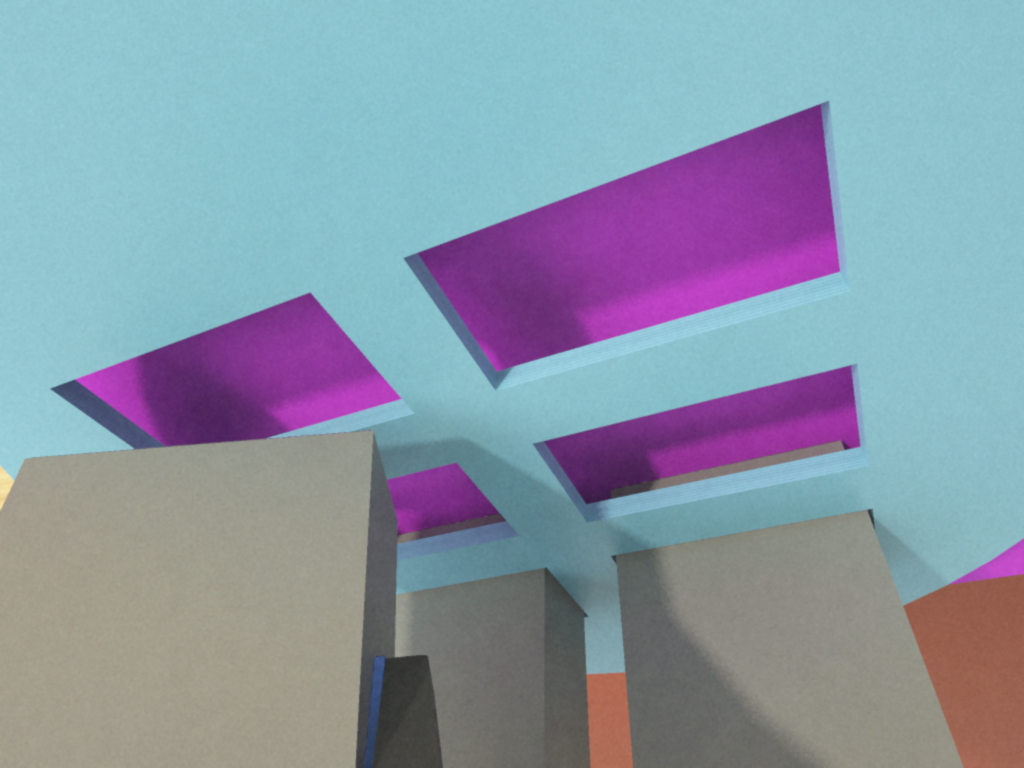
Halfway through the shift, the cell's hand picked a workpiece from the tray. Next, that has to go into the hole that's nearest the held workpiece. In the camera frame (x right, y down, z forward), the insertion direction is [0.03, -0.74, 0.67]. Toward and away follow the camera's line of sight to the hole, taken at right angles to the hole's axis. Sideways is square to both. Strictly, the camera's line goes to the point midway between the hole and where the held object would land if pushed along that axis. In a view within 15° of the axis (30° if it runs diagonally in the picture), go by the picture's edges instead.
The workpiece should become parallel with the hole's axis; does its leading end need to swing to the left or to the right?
right
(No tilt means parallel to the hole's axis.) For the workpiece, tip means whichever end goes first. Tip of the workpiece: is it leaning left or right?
Left.
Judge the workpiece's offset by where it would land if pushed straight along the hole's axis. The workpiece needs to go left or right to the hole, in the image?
Left
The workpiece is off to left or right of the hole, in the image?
Right
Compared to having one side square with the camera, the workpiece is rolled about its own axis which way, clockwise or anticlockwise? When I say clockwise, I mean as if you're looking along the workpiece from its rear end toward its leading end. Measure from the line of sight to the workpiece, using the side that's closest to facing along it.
anticlockwise
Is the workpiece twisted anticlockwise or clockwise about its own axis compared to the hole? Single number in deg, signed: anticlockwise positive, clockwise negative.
-24
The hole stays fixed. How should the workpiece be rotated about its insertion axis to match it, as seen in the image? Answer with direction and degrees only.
counterclockwise 24 degrees
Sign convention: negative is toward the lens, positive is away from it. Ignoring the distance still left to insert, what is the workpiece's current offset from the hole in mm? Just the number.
7
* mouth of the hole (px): [233, 401]
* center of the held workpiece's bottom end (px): [231, 489]
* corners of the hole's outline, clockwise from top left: [49, 388], [310, 292], [414, 413], [178, 479]
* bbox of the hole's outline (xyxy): [49, 292, 414, 479]
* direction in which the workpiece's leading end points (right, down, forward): [-0.09, -0.75, 0.66]
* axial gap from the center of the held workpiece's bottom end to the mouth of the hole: 11 mm
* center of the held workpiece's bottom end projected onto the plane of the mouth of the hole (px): [251, 434]
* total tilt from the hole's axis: 7°
